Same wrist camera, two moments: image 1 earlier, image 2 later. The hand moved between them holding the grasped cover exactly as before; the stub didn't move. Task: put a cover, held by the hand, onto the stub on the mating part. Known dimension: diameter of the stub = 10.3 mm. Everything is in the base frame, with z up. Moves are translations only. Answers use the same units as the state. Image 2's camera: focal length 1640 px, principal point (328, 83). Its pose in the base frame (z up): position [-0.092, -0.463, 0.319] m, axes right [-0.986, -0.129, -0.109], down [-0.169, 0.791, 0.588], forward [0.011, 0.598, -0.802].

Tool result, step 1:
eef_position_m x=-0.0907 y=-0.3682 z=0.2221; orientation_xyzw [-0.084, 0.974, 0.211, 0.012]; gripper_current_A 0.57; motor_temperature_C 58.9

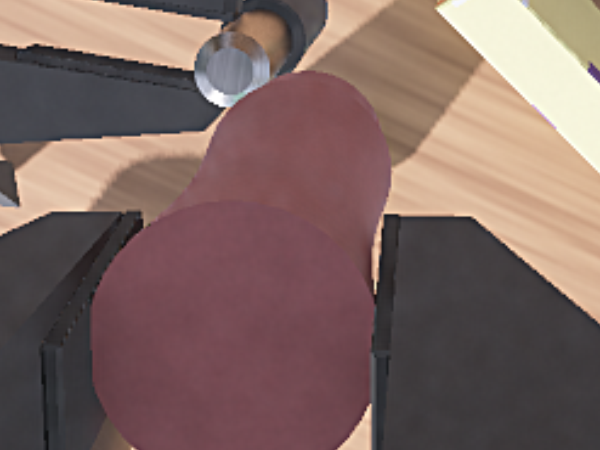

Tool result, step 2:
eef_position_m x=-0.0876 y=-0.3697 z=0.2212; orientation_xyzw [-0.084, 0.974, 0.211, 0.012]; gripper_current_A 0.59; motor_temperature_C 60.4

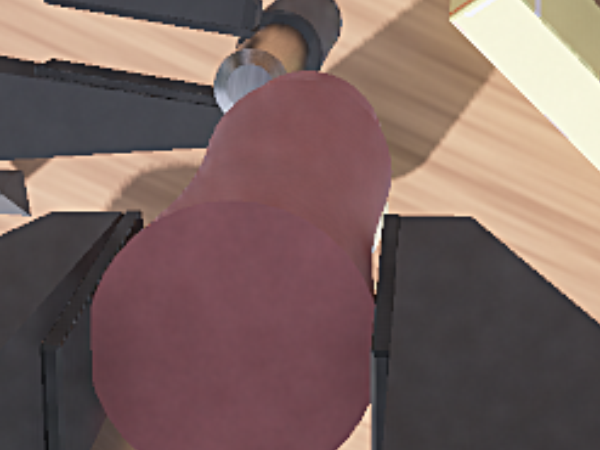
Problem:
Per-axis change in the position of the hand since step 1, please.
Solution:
x=0.0031 y=-0.0015 z=-0.0009
